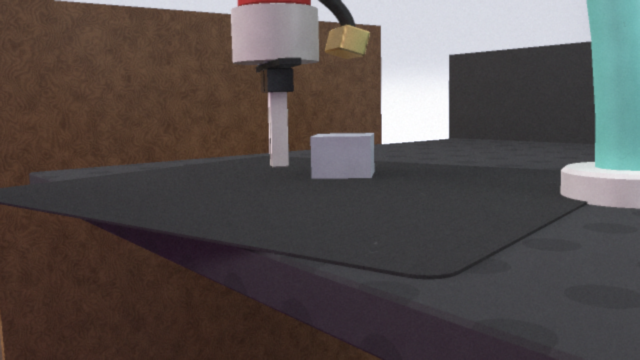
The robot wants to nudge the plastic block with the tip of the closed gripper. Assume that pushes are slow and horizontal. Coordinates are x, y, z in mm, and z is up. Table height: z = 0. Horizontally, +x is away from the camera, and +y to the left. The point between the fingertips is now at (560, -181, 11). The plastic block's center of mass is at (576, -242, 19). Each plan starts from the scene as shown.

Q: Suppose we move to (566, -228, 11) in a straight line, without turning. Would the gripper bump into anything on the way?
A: Yes

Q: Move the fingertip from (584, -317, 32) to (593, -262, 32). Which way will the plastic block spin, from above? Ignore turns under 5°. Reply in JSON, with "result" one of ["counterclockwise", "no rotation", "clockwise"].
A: {"result": "counterclockwise"}

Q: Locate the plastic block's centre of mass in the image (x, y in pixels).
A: (343, 155)

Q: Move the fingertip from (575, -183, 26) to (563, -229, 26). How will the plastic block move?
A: It slides, and turns counterclockwise by about 25° (seen from above).

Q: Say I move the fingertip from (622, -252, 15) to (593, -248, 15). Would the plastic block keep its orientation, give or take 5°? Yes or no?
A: Yes

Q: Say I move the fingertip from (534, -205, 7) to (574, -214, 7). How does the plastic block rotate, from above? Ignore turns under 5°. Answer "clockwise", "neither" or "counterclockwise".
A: clockwise

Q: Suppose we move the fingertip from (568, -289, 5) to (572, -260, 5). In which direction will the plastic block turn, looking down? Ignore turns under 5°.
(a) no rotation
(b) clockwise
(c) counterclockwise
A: a

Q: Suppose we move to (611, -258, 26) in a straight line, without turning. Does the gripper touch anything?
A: Yes.

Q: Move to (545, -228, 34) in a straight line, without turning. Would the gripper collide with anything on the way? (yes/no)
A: yes
